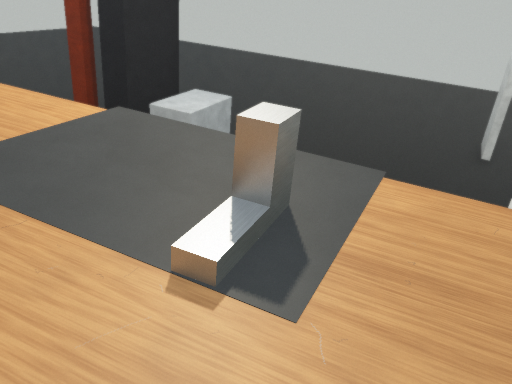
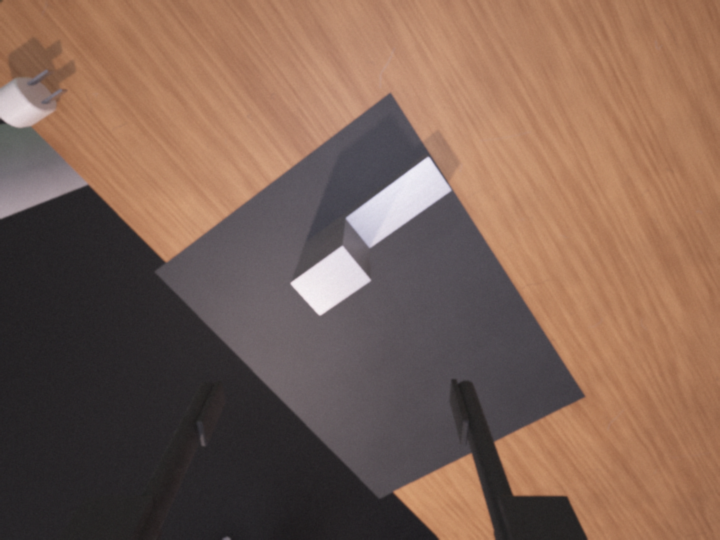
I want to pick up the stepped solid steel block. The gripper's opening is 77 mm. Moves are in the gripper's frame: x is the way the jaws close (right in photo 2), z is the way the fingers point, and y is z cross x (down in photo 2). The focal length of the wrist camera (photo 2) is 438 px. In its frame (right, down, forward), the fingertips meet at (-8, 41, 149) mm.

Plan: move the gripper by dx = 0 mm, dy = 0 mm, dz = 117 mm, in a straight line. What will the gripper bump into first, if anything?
Nothing

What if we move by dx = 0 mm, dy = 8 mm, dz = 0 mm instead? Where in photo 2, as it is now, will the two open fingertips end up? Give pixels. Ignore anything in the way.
(227, 410) and (448, 409)

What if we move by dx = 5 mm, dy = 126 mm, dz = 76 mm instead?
(295, 473) and (420, 473)

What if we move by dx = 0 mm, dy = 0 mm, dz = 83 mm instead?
(270, 285) and (420, 283)

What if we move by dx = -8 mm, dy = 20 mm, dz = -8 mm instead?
(200, 452) and (425, 452)

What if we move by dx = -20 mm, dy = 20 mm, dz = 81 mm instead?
(236, 322) and (382, 320)

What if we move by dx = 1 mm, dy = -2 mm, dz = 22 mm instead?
(243, 348) and (443, 347)

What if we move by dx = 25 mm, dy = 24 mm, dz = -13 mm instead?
(295, 473) and (525, 472)
